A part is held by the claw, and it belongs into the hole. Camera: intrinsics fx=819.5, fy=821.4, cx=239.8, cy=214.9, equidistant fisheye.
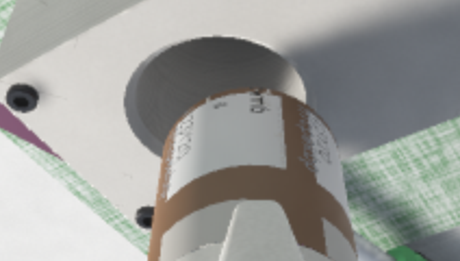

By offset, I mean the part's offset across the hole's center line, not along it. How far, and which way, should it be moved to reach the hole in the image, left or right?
6.1 mm left
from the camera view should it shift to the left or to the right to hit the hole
to the left
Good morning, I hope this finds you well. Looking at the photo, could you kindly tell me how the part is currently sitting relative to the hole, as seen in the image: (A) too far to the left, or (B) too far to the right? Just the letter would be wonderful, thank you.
B
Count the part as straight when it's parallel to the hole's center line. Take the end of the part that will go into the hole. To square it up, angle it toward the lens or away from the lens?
Toward the lens
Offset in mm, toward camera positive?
-2.6 mm
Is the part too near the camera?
No
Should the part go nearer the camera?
Yes
